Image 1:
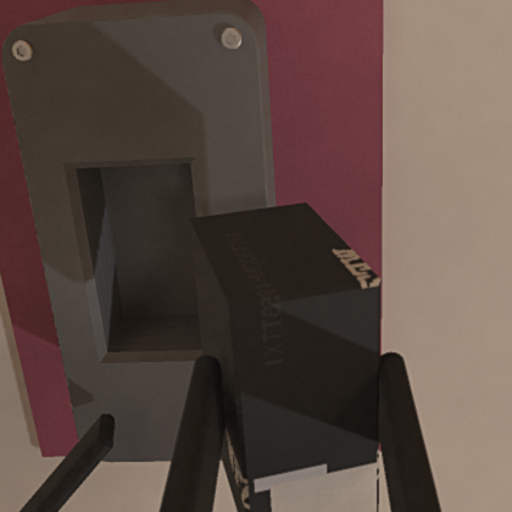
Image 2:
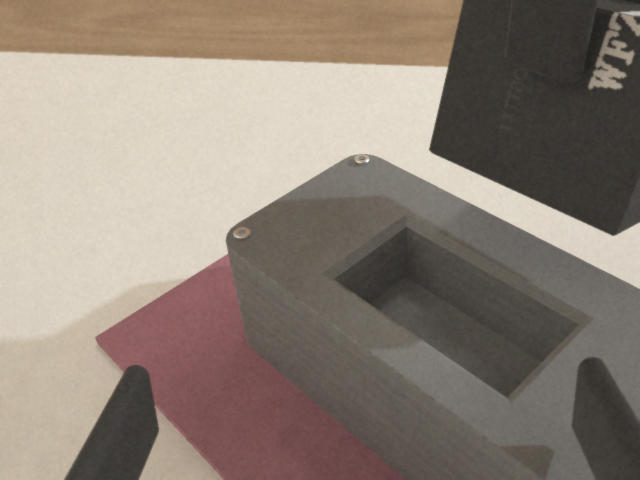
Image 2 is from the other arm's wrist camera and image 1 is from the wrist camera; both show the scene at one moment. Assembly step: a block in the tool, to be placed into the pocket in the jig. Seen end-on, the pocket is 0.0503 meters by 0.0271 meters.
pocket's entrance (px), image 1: [144, 267]
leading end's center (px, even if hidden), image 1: [254, 312]
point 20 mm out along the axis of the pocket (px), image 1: [126, 307]
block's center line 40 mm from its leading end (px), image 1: [311, 421]
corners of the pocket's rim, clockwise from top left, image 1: [73, 171], [189, 165], [209, 353], [105, 356]
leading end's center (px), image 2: [540, 181]
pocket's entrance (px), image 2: [450, 294]
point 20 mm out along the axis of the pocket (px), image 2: [456, 228]
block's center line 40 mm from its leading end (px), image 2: [598, 1]
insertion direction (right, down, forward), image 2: [0.07, 0.75, 0.65]
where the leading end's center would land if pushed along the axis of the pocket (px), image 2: [529, 242]
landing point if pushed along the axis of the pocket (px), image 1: [259, 273]

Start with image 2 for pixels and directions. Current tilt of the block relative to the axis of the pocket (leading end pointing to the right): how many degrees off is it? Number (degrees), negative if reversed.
-8

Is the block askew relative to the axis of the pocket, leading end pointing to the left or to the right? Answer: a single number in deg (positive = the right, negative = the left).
-8

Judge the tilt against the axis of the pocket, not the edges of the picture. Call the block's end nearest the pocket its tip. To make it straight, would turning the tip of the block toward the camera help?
No

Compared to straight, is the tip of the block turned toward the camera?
Yes

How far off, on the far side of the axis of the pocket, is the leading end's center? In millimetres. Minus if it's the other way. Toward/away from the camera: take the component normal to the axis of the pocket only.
22.4
